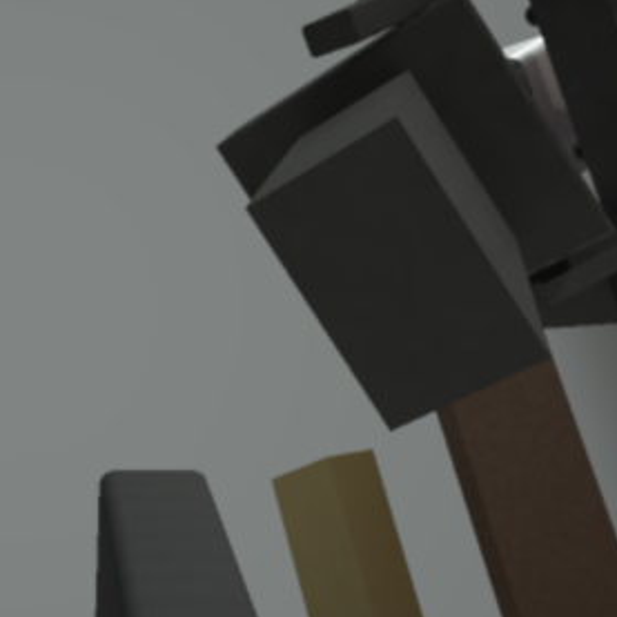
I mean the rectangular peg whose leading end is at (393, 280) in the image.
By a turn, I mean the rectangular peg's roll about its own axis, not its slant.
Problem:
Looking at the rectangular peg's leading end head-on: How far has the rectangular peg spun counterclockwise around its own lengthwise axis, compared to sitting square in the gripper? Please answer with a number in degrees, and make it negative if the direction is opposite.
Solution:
11
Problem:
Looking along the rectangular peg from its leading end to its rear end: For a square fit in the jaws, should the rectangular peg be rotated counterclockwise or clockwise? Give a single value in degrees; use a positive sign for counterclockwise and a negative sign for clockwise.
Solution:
-11
